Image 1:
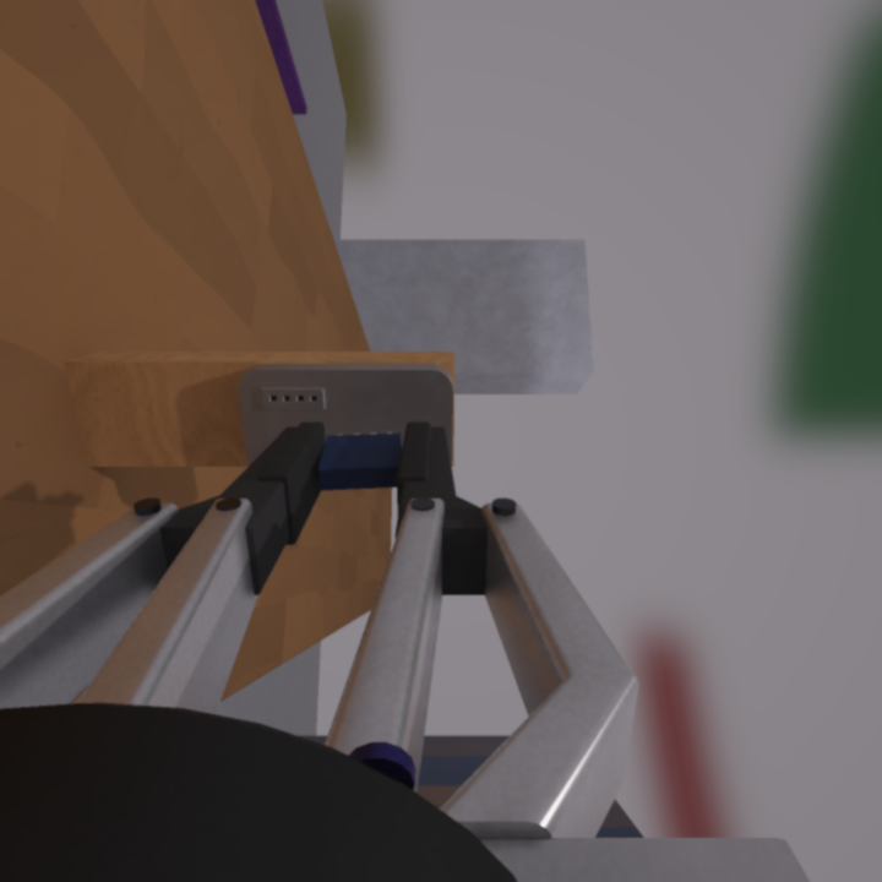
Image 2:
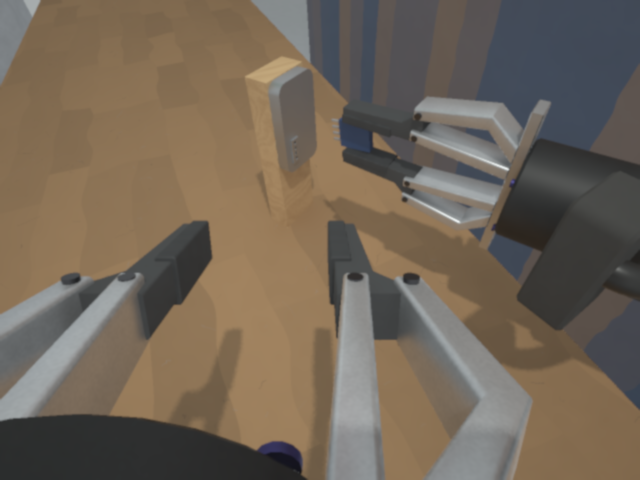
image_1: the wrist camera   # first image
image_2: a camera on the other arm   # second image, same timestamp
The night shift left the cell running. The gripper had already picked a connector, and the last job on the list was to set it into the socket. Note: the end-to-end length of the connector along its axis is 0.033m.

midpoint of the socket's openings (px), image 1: (293, 398)
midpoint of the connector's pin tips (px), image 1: (365, 434)
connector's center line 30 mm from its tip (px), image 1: (362, 474)
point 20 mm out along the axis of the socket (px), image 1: (278, 414)
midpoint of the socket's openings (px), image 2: (296, 150)
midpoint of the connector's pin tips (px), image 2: (333, 129)
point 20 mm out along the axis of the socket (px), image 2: (314, 157)
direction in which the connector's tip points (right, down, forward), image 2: [-0.81, -0.32, 0.49]
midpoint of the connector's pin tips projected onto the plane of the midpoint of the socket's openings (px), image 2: (293, 115)
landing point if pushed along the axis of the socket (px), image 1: (378, 401)
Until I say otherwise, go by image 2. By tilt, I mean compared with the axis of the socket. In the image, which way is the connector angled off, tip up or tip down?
Tip down
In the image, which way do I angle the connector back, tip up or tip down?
Tip up
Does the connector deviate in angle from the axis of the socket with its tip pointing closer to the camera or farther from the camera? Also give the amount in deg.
farther, 3°
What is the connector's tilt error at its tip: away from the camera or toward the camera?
The tip is off by 3° away from the camera.
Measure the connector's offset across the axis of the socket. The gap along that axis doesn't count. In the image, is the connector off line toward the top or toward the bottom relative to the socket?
Toward the top
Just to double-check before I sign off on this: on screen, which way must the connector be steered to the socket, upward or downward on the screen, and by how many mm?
Downward, 25.5 mm
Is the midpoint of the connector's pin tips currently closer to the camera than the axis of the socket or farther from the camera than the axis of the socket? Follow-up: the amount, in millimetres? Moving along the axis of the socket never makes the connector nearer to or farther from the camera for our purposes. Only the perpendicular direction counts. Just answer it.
closer, 19.5 mm
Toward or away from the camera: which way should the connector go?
Away from the camera
